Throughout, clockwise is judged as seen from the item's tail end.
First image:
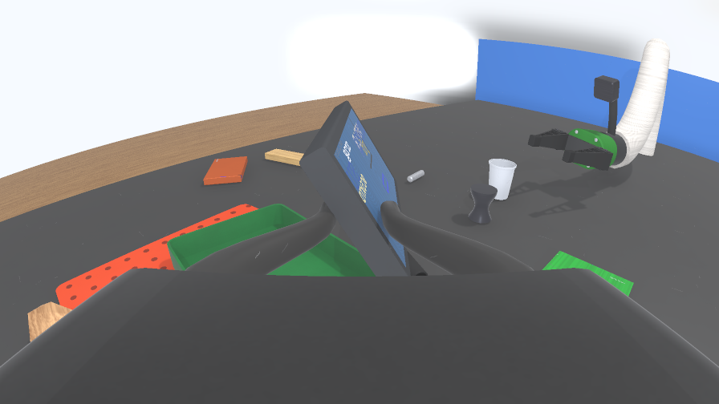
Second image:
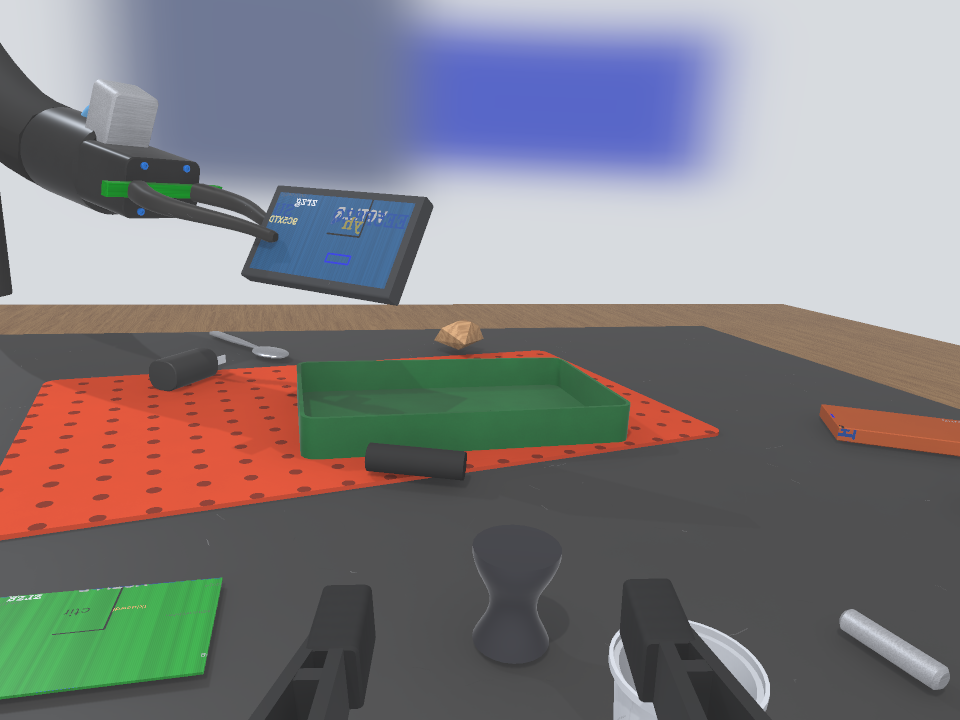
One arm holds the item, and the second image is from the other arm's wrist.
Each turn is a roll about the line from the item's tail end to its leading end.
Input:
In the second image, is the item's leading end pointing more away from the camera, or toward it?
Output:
toward

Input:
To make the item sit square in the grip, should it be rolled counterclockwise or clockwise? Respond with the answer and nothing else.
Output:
clockwise

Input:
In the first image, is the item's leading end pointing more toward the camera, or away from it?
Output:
away
